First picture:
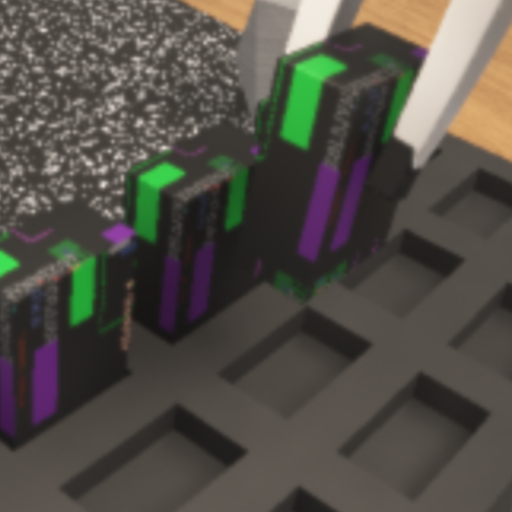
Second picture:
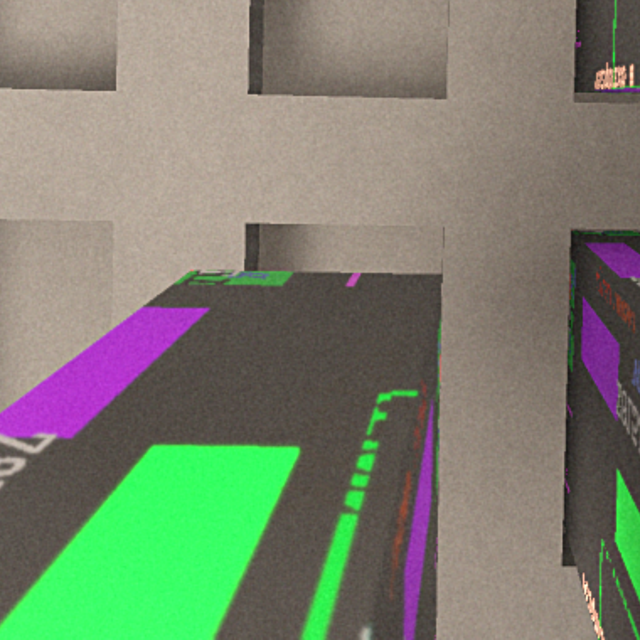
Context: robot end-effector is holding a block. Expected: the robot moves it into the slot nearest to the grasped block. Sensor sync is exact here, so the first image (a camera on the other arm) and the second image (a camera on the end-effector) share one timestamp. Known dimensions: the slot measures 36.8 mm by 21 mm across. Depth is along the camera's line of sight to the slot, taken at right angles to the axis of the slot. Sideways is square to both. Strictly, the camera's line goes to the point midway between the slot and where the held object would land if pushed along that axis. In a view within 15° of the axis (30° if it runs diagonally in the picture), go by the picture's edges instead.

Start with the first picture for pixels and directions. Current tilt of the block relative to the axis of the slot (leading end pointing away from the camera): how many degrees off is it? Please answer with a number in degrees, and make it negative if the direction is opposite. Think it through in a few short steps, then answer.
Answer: If it were straight, the block would be seen about 55° from end-on
It's seen about 57° from end-on
Its rear end leans 57 - 55 = 2° away from the camera, so its leading end points towards the camera
So: -2

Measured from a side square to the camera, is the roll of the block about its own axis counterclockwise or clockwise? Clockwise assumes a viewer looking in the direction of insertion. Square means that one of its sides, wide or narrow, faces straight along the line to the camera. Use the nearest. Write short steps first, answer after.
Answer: Across its leading end, its midline runs from (278, 234) to (346, 274)
Square to the camera, that would run from (271, 242) to (352, 265)
So it's rolled about 25° clockwise
So: Clockwise

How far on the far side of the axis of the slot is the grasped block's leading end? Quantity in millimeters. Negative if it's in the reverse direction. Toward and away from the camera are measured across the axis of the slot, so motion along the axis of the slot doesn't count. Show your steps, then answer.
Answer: The first picture: leading end at (311, 254), slot at (297, 359)
The second picture: leading end at (316, 494), slot at (341, 396)
Let g be the gap along the axis, d the offset away from the first picture's camera, and s the offset to the right in the first picture
s ≈ -1.7 mm
In the first picture it looks 23.0 mm out along the axis: 0.76 g + 0.65 d = 23.0
In the second picture it looks 0.5 mm across the axis (right is positive): 0.71 d - 0.71 s = 0.5
Solving: g = 31.1 mm, d = -1.0 mm
So: -1.0

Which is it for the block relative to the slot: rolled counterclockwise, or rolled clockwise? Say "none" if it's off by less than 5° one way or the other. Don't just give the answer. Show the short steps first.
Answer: Across its leading end, its midline runs from (278, 234) to (346, 274)
Matched to the slot, that would run from (278, 234) to (345, 274)
So it's rolled about 0°
So: none
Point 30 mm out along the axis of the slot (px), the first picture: (319, 257)
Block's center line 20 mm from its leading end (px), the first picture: (332, 176)
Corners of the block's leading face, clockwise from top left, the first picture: (232, 263), (320, 209), (384, 246), (302, 306)
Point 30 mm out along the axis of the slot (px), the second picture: (303, 510)
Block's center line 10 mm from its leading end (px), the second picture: (290, 562)
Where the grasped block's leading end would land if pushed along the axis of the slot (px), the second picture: (351, 381)
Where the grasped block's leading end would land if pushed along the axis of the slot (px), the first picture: (290, 360)

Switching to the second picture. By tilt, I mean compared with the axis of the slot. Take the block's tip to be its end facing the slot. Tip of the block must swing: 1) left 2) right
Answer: 1

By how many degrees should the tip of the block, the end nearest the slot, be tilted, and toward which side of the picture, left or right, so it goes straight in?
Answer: 2° to the left
